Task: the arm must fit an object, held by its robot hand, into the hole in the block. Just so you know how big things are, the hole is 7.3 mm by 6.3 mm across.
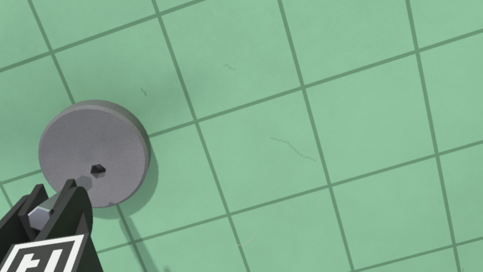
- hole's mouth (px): (98, 171)
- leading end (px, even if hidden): (84, 183)
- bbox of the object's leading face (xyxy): [77, 176, 91, 190]
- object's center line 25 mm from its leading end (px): (67, 197)
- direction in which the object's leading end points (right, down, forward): [-0.04, 0.00, 1.00]
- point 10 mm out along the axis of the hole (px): (92, 181)
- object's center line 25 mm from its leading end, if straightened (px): (63, 216)
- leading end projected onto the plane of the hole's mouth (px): (96, 164)
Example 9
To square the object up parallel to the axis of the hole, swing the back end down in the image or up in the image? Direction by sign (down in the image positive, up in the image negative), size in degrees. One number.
16
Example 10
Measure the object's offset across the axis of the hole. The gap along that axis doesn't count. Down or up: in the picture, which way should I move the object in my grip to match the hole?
down
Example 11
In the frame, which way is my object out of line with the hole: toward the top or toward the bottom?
top
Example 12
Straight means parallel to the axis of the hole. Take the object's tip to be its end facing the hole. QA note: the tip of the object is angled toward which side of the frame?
Left
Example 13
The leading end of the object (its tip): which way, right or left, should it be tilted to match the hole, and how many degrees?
Right, 4°
